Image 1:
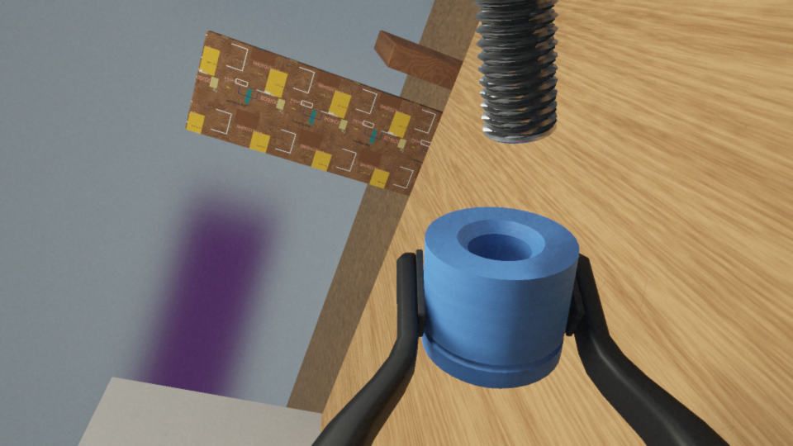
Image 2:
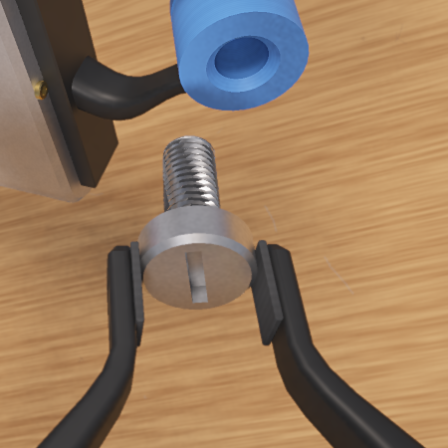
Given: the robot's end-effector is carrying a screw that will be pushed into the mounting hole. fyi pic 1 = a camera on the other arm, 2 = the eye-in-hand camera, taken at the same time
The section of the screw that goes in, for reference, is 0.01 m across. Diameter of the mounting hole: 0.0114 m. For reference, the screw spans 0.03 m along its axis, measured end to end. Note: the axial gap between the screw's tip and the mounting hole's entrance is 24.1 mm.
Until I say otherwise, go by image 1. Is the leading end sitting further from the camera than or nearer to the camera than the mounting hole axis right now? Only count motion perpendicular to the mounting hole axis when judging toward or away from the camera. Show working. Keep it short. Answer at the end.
Image 1: leading end at [519, 130], mounting hole at [500, 238]
Image 2: leading end at [188, 154], mounting hole at [242, 65]
Let g be the gap along the axis, d the offset away from image 1's camera, and s the offset to the right in image 1
s ≈ 1.1 mm
In image 1 it looks 14.8 mm out along the axis: 0.88 g + 0.47 d = 14.8
In image 2 it looks -13.5 mm across the axis (right is positive): 0.93 d - 0.37 s = -13.5
Solving: g = 24.3 mm, d = -14.1 mm
Answer: nearer
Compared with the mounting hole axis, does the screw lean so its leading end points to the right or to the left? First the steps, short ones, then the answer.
Leading end at [519, 130]
10 mm back along its center line: [517, 55]
If it were straight, that would be at [527, 53]
The difference has a component of 10.6 px to the left
At about 8.12 px/mm, that's 10.6 / 8.12 = 1.3 mm
Its back end leans asin(1.3 / 10) = 7° that way, so its leading end points to the right
Answer: right
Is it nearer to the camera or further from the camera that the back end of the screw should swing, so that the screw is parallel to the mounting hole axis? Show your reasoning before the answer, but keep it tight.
Leading end at [519, 130]
10 mm back along its center line: [517, 55]
If it were straight, that would be at [527, 53]
The difference has a component of 1.1 px nearer to the camera
At about 1.36 px/mm, that's 1.1 / 1.36 = 0.8 mm
Its back end leans asin(0.8 / 10) = 5° that way, so its leading end points further from the camera
Answer: further
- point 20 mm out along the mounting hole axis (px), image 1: [511, 129]
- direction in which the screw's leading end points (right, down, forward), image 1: [0.14, 0.86, 0.49]
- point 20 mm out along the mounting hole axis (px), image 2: [259, 134]
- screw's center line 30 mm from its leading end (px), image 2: [196, 278]
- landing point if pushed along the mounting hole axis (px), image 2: [176, 69]
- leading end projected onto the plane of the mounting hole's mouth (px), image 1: [503, 281]
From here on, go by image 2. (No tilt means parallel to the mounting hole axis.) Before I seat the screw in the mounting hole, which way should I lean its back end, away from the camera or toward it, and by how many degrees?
Away from the camera, by 9 degrees.
